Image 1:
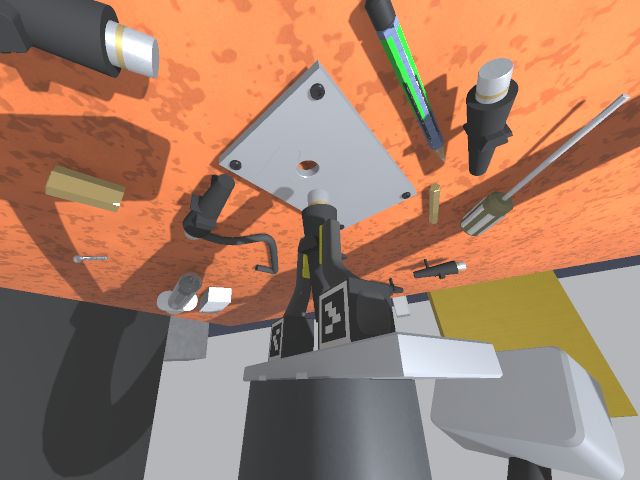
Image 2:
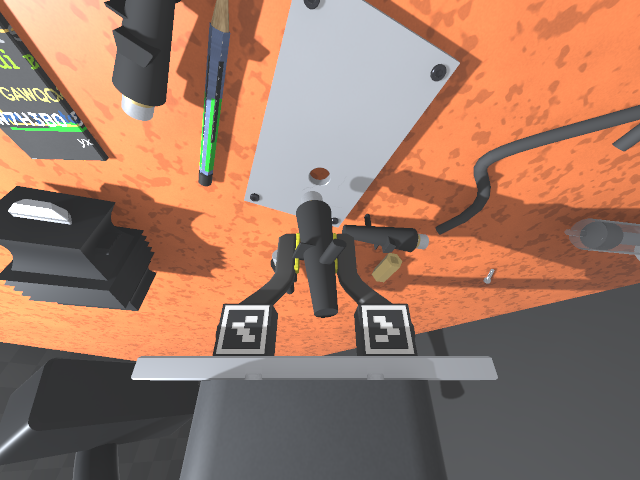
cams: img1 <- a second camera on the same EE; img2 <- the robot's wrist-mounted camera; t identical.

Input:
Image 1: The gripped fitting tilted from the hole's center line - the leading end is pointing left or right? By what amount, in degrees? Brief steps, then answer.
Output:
Leading end at [318, 194]
30 mm back along its center line: [322, 254]
If it were straight, that would be at [326, 252]
The difference has a component of 4.1 px left
At about 2.38 px/mm, that's 4.1 / 2.38 = 1.7 mm
Its back end leans asin(1.7 / 30) = 3° that way, so its leading end points right
Final answer: 3° right

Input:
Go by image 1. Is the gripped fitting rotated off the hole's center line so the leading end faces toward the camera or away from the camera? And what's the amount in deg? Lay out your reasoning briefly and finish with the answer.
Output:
Leading end at [318, 194]
30 mm back along its center line: [322, 254]
If it were straight, that would be at [326, 252]
The difference has a component of 2.6 px away from the camera
At about 0.97 px/mm, that's 2.6 / 0.97 = 2.7 mm
Its back end leans asin(2.7 / 30) = 5° that way, so its leading end points toward the camera
Final answer: 5° toward

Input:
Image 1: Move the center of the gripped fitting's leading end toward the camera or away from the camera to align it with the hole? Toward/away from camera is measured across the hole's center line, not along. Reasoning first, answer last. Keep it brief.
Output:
Image 1: leading end at [318, 194], hole at [307, 169]
Image 2: leading end at [311, 198], hole at [319, 177]
Let g be the gap along the axis, d the offset away from image 1's camera, and s the offset to the right in image 1
s ≈ 3.4 mm
In image 1 it looks 11.9 mm out along the axis: 0.72 g + 0.69 d - 0.01 s = 11.9
In image 2 it looks 10.1 mm out along the axis: 0.6 g - 0.41 d - 0.68 s = 10.1
Solving: g = 19.0 mm, d = -2.5 mm
Final answer: away
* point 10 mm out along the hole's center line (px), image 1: [309, 184]
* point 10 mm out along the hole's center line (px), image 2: [319, 189]
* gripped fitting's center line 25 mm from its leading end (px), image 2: [316, 239]
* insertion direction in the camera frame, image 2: [0.00, -0.79, 0.62]
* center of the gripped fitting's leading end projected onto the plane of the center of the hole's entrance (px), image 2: [312, 174]
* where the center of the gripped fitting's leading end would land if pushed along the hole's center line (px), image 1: [314, 165]

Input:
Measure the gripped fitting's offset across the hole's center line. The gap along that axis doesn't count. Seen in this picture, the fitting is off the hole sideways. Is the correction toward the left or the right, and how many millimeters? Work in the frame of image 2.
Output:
Toward the right, 3.9 mm

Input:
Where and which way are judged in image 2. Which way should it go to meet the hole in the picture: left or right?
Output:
Right
